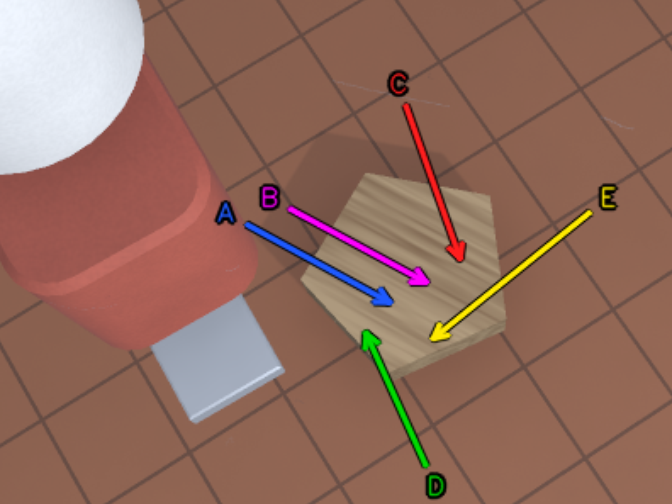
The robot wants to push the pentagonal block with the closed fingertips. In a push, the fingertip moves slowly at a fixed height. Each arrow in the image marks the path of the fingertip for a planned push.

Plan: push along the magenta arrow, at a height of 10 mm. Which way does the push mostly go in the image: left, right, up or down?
right

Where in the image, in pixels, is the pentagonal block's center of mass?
[411, 273]

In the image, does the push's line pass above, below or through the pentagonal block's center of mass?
Through it

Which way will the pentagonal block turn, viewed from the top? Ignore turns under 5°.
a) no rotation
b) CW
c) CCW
a
